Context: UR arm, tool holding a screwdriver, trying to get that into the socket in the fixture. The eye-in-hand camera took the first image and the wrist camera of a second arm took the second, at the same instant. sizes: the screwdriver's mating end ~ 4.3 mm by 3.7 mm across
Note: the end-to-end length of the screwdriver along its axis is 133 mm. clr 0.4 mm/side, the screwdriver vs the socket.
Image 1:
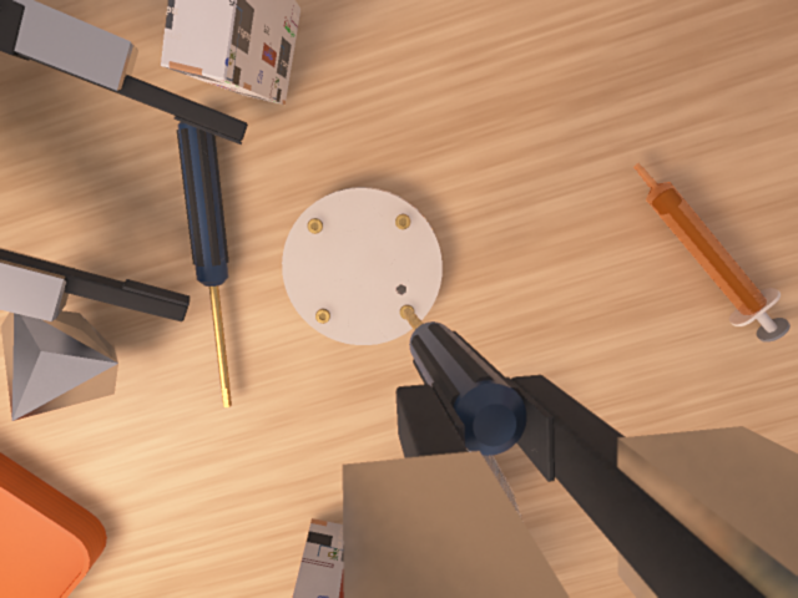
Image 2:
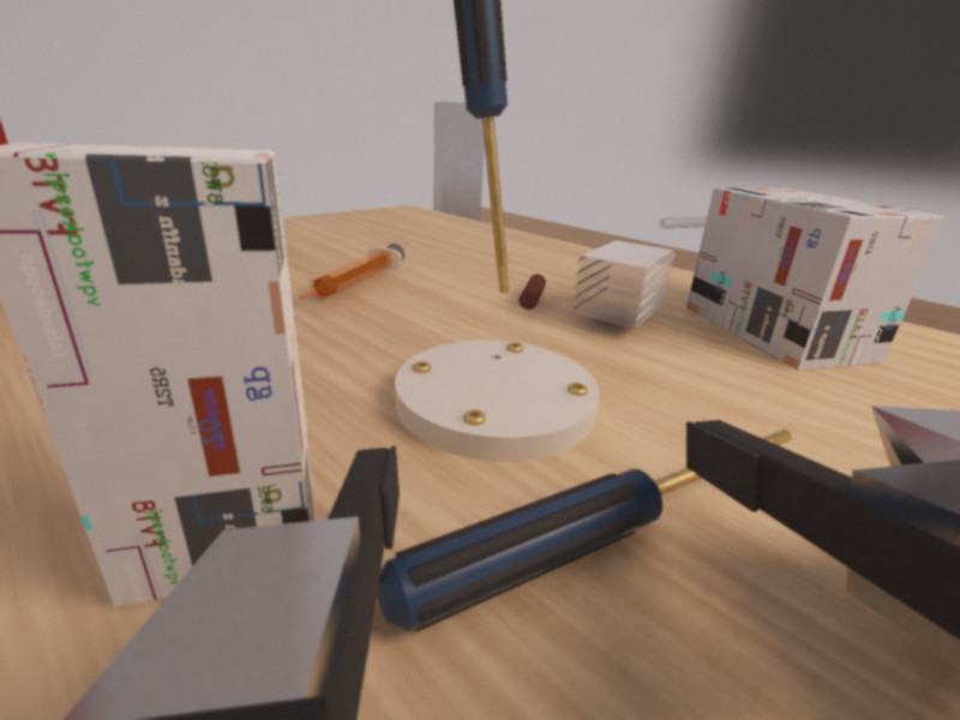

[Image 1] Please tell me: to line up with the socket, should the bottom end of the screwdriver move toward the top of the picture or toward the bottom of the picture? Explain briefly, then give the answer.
Leading end at [407, 312], socket at [401, 289]
Gap along the axis ≈ 25.5 mm
Pushed straight in, it lands at [406, 297]
Its miss has a component of 7.6 px toward the bottom of the picture
Scale that way ≈ 2.13 px/mm
Offset = 7.6 / 2.13 = 3.6 mm
Answer: up
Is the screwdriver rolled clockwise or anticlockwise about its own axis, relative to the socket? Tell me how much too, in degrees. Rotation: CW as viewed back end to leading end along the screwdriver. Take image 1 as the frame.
Hard to tell from this view: probably between 29° clockwise and 2° anticlockwise. I'd look again from closer, or from another side.
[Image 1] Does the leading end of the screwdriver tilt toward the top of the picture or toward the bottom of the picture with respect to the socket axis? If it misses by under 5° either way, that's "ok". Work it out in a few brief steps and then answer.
Leading end at [407, 312]
50 mm back along its center line: [425, 335]
If it were straight, that would be at [409, 354]
The difference has a component of 17.4 px toward the top of the picture
At about 2.9 px/mm, that's 17.4 / 2.9 = 6.0 mm
Its back end leans asin(6.0 / 50) = 7° that way, so its leading end points toward the bottom of the picture
Answer: down
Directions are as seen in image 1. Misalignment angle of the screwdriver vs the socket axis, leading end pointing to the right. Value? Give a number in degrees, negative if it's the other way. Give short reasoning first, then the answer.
Leading end at [407, 312]
50 mm back along its center line: [425, 335]
If it were straight, that would be at [409, 354]
The difference has a component of 16.5 px to the right
At about 3.06 px/mm, that's 16.5 / 3.06 = 5.4 mm
Its back end leans asin(5.4 / 50) = 6° that way, so its leading end points to the left
Answer: -6
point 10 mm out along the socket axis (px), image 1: [401, 294]
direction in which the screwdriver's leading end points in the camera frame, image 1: [-0.10, -0.13, 0.99]
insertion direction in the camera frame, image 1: [0.00, -0.25, 0.97]
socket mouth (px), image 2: [495, 356]
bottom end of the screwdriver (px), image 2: [504, 291]
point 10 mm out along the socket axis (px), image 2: [497, 333]
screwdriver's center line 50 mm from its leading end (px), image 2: [491, 150]
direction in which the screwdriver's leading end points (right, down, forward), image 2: [0.11, 0.91, 0.39]
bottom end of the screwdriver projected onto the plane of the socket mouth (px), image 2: [500, 352]
